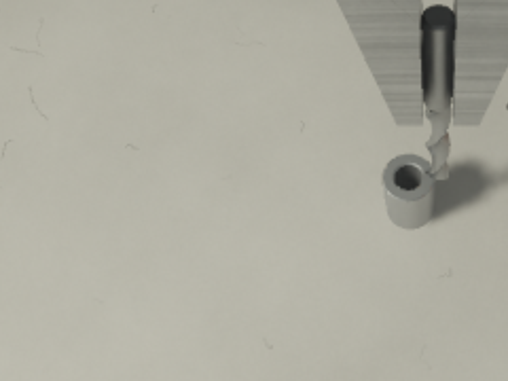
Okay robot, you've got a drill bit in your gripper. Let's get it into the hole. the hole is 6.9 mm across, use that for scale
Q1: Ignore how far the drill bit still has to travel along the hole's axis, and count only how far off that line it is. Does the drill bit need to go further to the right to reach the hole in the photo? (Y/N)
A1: N
